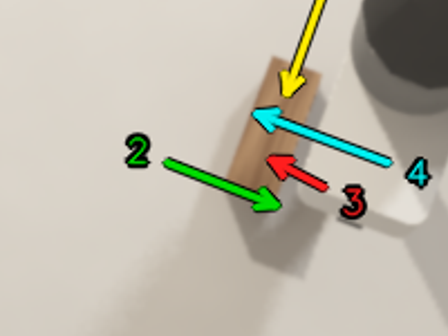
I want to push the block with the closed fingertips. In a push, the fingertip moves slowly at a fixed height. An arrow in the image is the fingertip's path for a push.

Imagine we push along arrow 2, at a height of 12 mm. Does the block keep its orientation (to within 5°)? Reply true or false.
false
